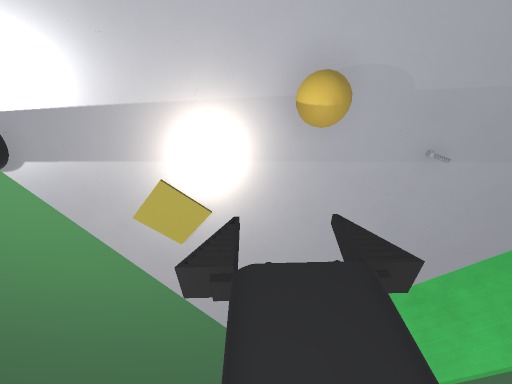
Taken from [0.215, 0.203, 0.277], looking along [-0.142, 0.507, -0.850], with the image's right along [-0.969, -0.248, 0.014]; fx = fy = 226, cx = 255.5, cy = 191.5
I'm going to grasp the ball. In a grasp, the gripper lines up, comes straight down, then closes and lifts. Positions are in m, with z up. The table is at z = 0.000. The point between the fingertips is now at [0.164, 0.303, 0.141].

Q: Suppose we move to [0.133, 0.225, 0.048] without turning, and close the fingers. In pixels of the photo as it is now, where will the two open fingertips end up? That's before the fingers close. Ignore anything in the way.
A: [292, 103] and [366, 101]

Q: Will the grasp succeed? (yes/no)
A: no
